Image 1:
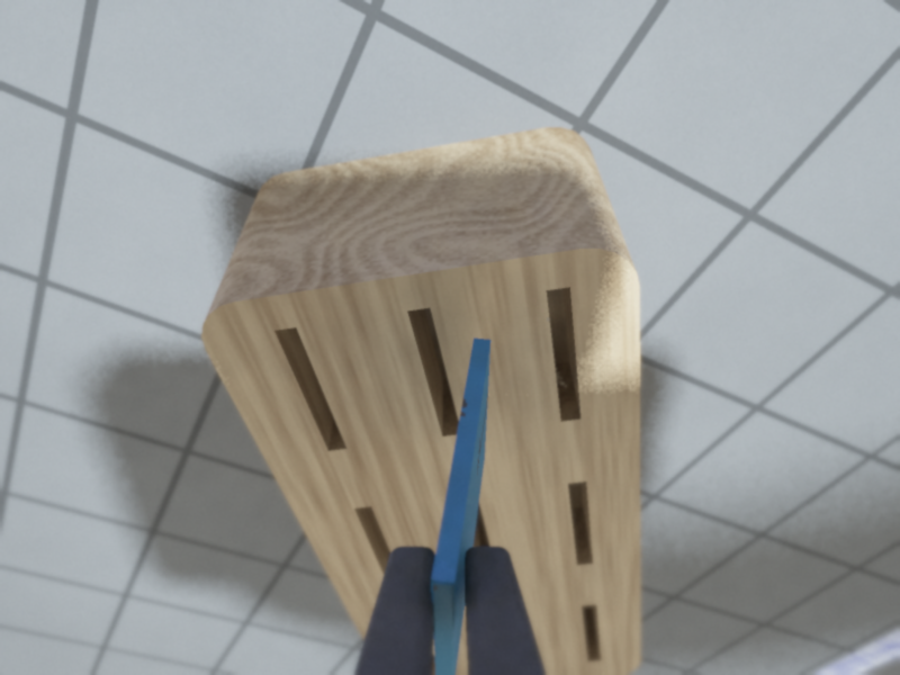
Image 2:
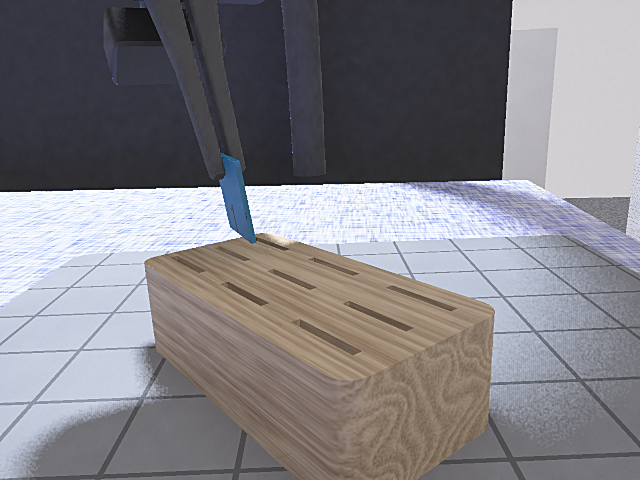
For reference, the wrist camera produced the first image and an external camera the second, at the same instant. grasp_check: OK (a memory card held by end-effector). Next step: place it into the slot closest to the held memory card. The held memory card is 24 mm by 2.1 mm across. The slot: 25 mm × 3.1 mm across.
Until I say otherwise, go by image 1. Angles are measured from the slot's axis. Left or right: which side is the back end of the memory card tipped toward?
Left
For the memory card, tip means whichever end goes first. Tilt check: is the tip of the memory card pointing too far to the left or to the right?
right
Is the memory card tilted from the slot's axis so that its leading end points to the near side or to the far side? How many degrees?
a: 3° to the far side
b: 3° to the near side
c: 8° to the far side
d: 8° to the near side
b
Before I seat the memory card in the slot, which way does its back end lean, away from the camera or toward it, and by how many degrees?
Away from the camera, by 3 degrees.
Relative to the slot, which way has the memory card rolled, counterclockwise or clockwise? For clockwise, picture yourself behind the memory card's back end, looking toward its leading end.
clockwise
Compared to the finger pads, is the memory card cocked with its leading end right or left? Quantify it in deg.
right, 8°
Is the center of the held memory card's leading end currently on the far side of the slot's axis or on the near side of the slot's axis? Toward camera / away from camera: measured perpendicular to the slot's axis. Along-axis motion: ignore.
near side
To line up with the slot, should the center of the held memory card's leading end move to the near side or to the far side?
far side
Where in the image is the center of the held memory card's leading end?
x=479, y=402
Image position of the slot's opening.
x=436, y=377
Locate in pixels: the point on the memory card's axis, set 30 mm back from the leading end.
x=446, y=620
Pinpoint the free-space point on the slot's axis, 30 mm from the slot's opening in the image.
x=434, y=567
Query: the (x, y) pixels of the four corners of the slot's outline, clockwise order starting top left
x=407, y=311, x=430, y=307, x=462, y=434, x=442, y=436
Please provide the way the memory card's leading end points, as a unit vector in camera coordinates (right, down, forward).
[0.15, -0.68, 0.72]
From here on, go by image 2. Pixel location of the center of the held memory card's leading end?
x=242, y=234
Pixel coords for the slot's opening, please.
x=231, y=253
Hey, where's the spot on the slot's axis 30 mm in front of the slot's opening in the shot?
x=224, y=177
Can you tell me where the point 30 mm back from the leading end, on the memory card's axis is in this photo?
x=226, y=161
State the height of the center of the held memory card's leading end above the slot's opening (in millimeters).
6.3 mm
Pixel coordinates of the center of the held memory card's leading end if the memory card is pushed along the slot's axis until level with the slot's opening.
x=243, y=249
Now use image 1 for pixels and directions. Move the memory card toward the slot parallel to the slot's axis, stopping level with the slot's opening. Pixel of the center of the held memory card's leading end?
x=478, y=370
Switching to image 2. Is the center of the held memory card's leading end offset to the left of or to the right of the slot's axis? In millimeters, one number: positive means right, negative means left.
5.1
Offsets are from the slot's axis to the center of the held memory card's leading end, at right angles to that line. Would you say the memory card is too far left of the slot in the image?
No
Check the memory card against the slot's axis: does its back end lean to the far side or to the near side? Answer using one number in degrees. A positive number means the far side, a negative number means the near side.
-6
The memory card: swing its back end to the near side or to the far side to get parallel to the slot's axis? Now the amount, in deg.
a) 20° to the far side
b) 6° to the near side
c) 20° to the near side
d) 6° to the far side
d
